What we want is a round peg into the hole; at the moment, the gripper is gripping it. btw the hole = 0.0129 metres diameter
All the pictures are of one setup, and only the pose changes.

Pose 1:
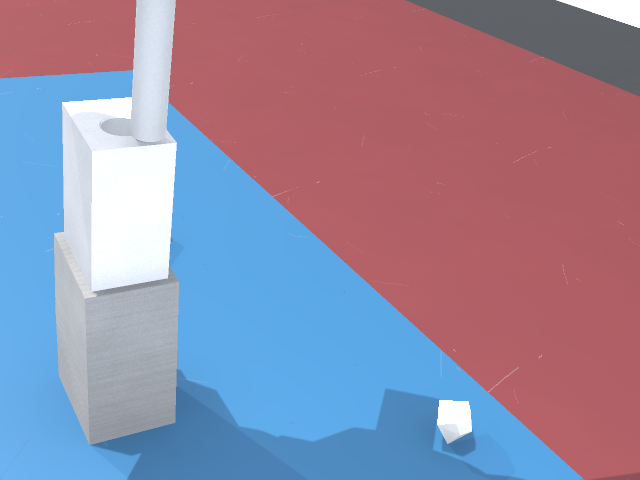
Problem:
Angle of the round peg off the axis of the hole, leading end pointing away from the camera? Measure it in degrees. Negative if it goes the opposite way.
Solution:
0
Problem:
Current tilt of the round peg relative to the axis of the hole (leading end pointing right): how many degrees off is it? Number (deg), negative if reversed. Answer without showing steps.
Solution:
-1
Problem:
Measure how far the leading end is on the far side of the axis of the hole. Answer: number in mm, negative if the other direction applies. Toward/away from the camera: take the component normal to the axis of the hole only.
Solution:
-8.0
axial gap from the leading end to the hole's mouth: 0.2 mm

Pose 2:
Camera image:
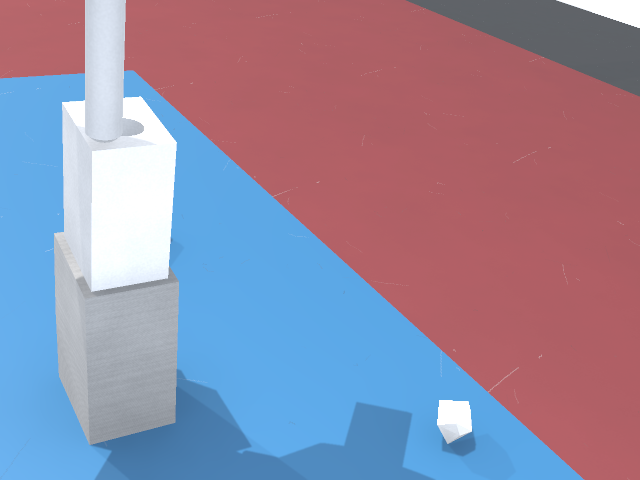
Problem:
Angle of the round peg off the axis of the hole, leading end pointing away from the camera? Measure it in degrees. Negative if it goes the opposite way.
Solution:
0
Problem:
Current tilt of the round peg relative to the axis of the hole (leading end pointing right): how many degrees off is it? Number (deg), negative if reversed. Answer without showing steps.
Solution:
0
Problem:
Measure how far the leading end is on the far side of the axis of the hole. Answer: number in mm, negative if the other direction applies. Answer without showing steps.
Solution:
-14.2
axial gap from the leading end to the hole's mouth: 3.1 mm

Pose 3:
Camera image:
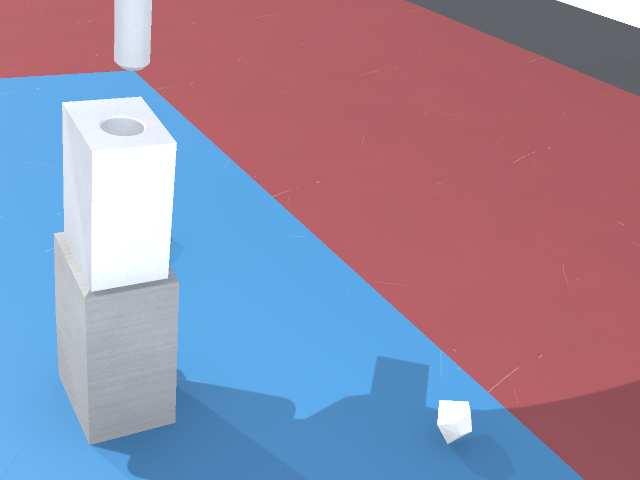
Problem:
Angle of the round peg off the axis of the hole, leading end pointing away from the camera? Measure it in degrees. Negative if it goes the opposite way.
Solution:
+1
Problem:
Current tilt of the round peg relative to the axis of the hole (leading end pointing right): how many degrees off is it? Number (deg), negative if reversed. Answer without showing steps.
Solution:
0
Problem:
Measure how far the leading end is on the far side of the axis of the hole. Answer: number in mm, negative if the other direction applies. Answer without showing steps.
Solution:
+4.3
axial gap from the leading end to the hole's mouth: 17.6 mm

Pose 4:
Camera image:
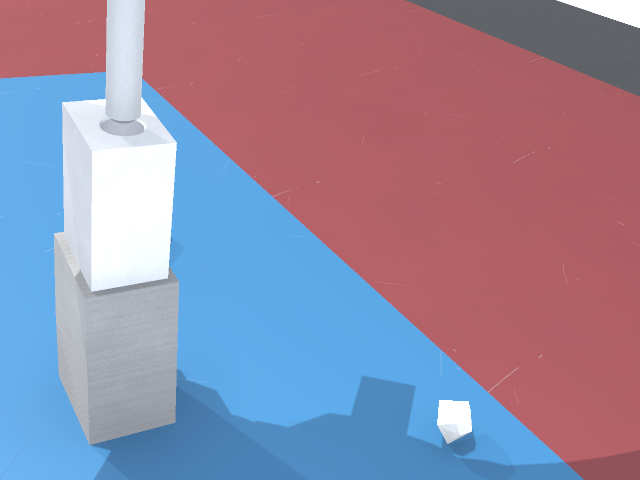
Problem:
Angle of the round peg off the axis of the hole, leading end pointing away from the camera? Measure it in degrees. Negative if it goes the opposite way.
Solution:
0
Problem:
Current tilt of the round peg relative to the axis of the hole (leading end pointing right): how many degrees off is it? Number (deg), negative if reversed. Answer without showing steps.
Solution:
0
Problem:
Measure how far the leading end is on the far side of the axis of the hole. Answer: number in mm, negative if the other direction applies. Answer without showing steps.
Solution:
0.0
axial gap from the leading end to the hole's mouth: 2.4 mm

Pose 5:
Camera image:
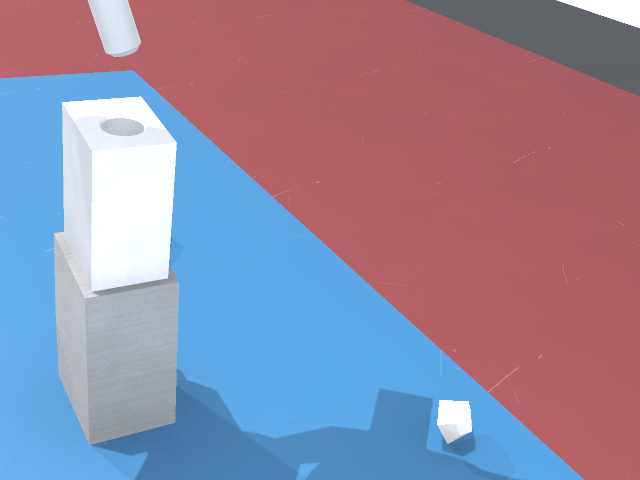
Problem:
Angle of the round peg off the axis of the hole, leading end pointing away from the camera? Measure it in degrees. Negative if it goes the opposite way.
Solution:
-5
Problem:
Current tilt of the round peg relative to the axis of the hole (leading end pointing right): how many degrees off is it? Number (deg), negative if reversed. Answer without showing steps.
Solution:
+19
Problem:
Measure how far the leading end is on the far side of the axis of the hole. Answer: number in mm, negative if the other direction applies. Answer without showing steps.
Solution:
-4.0
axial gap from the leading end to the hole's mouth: 25.0 mm
